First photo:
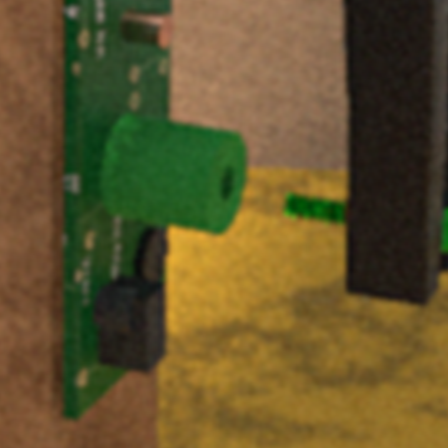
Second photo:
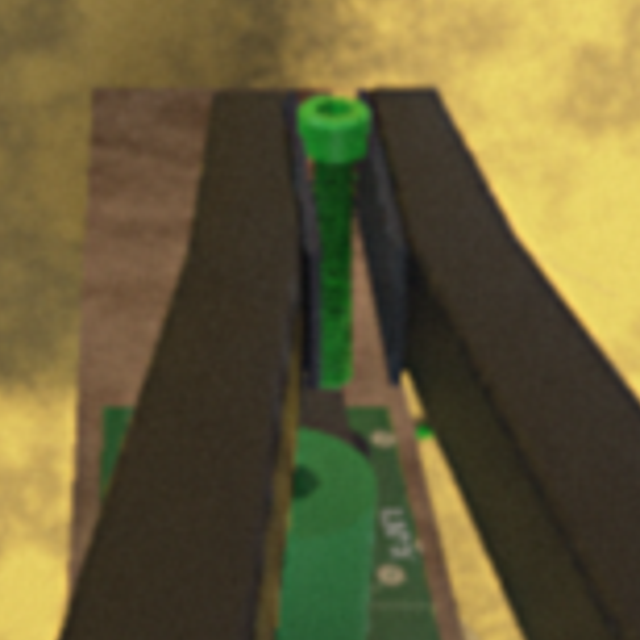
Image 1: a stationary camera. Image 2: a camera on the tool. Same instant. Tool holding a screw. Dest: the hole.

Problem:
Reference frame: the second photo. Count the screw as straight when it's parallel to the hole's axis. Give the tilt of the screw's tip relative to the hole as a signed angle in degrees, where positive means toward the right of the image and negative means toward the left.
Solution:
+3°
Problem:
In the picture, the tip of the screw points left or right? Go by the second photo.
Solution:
right
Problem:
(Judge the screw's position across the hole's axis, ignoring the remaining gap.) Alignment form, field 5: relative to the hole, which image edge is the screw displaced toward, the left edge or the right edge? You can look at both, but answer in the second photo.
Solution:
Right edge
